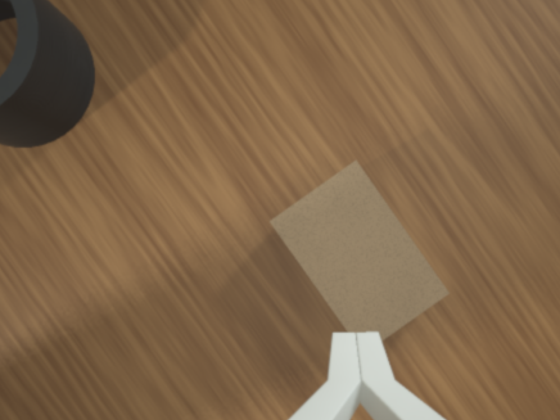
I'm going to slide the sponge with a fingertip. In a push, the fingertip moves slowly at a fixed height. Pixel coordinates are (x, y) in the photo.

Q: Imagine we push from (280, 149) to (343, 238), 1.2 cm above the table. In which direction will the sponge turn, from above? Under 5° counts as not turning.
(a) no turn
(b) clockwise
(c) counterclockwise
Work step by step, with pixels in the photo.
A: In the photo, it goes mostly down.
The center of mass is at (358, 257).
The push's line passes through the center of mass.
Pushing down, through the center of mass, slides it with almost no turn.
Answer: a
